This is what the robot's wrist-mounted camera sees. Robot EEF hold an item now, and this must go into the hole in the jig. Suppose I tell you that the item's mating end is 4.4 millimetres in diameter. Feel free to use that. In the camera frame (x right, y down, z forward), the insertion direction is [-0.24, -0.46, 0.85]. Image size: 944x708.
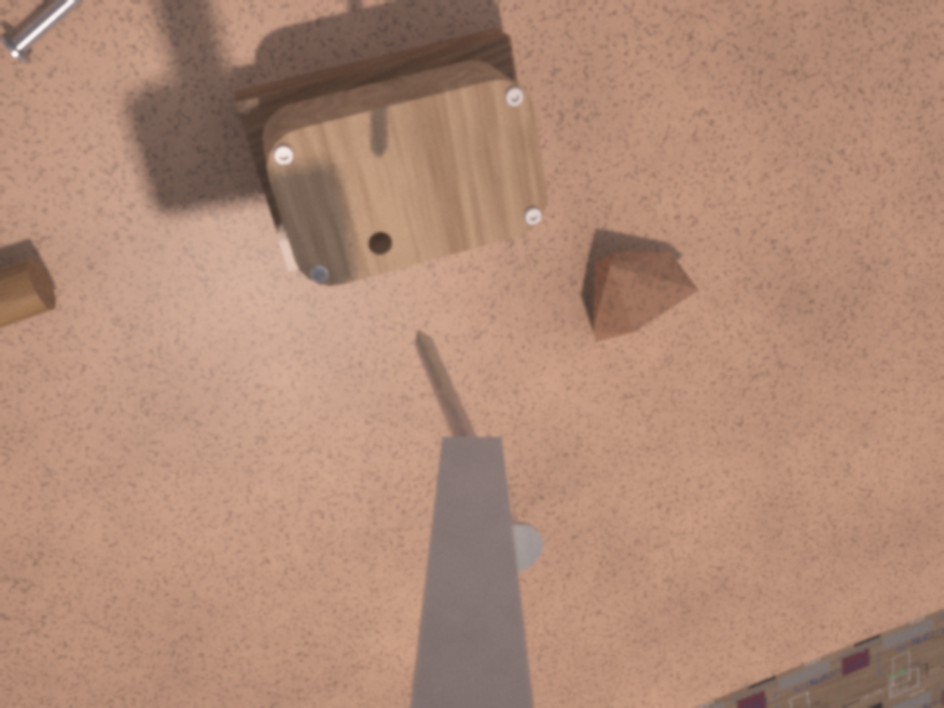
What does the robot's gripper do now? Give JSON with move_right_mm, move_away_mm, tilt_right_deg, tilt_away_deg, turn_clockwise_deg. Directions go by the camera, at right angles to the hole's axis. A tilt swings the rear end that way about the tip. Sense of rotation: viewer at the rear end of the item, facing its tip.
{"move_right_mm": -0.1, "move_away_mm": 0.8, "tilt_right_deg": 0, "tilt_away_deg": 0, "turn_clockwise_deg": 0}
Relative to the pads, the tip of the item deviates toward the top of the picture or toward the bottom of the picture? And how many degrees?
0°
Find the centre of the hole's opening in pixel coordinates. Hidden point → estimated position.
(380, 243)
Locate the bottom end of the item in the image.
(418, 330)
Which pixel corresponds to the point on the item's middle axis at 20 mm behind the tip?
(436, 371)
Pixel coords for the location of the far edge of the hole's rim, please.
(384, 254)
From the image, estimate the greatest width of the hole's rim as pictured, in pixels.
25
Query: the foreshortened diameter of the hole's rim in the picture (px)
23
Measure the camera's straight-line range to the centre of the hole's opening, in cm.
26.4 cm
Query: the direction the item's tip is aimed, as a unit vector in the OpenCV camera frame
[-0.24, -0.46, 0.86]
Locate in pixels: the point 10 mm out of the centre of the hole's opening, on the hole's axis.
(385, 256)
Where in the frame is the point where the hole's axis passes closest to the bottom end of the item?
(419, 333)
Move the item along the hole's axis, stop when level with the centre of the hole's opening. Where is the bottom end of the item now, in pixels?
(379, 240)
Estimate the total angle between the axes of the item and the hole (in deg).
0
